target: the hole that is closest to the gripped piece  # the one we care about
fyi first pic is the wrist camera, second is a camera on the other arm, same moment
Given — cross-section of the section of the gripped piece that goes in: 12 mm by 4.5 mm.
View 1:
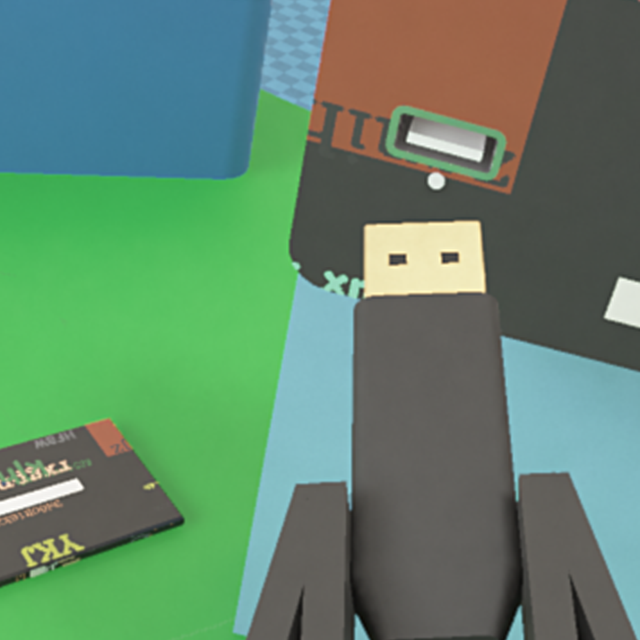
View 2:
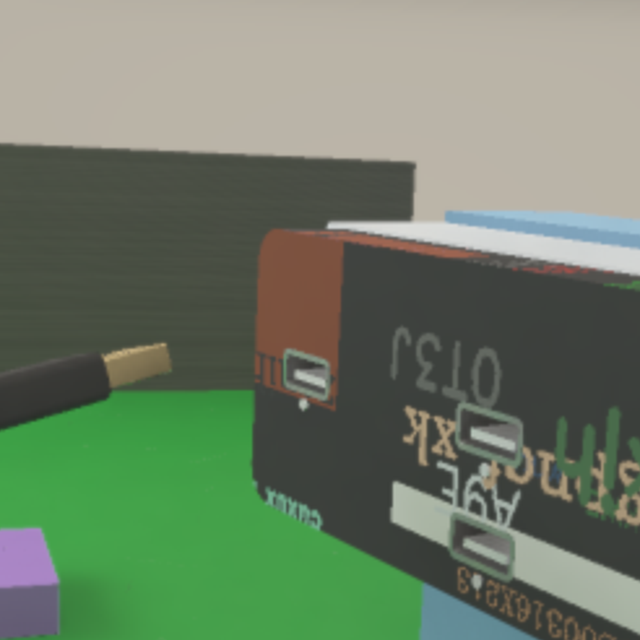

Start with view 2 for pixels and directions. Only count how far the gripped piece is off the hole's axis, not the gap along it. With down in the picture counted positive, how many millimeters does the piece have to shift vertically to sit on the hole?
4 mm
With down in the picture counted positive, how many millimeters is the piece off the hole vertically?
-4 mm
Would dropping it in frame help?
Yes
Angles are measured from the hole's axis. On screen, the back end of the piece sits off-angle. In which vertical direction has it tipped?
Down
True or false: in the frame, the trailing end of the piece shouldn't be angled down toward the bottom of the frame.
True
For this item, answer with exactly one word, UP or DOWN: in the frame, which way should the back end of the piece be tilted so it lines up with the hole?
UP
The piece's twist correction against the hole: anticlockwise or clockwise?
The twist correction is clockwise.
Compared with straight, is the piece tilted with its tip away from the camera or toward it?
It's tilted with its tip away from the camera.
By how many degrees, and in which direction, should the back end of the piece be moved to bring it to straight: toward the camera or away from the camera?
9°, away from the camera
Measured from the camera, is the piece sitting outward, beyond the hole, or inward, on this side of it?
Inward
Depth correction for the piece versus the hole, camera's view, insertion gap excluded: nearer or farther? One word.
farther
